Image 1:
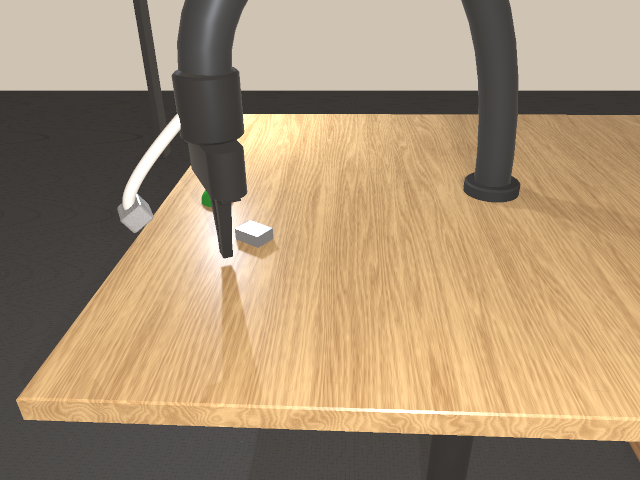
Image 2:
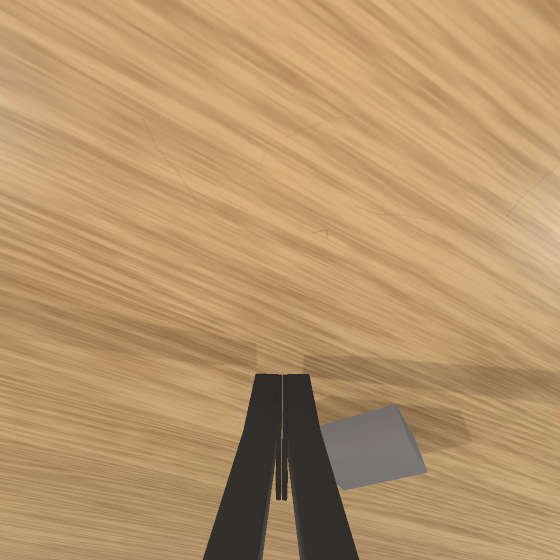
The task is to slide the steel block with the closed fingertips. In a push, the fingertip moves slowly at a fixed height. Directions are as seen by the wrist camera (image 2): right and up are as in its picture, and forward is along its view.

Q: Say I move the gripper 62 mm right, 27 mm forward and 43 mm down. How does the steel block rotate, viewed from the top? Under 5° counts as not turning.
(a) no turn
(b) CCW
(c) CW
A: c
